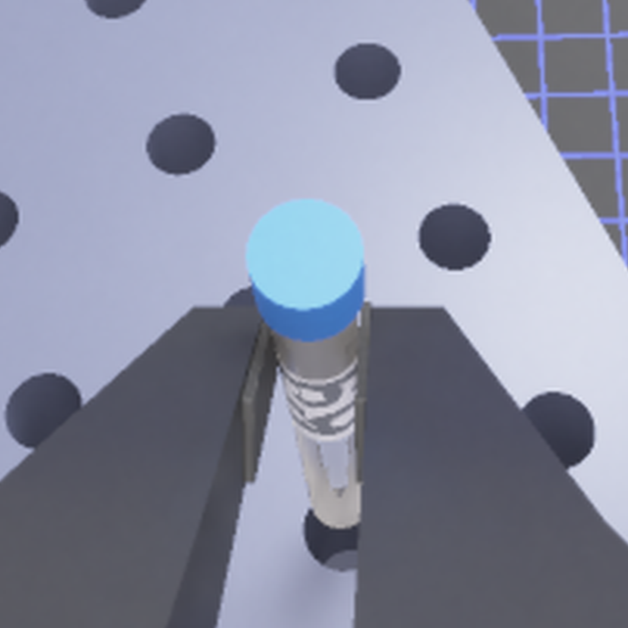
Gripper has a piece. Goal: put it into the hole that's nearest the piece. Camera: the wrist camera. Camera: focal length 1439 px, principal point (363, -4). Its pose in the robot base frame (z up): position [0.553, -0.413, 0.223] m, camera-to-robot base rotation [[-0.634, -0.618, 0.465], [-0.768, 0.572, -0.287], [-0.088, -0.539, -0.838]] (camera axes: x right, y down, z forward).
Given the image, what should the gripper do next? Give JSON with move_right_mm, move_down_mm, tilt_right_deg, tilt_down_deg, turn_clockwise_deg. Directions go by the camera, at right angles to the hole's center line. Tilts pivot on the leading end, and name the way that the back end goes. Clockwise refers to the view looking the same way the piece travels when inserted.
{"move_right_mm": 0.0, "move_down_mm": 1.1, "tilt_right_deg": 0, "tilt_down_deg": -1, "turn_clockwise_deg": 0}
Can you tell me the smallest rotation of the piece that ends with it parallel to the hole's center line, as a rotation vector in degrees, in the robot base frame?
[1, 1, 0]
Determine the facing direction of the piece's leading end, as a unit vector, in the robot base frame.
[0.03, 0.06, -1.00]
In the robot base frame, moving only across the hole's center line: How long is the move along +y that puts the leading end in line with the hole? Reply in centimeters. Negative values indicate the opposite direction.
0.07
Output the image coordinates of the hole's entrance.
(344, 528)
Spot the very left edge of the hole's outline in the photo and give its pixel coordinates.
(303, 528)
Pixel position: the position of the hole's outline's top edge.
(344, 487)
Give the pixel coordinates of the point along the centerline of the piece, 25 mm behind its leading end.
(332, 439)
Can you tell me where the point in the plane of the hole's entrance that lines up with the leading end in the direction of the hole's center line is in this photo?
(344, 520)
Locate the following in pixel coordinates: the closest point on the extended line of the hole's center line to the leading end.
(341, 505)
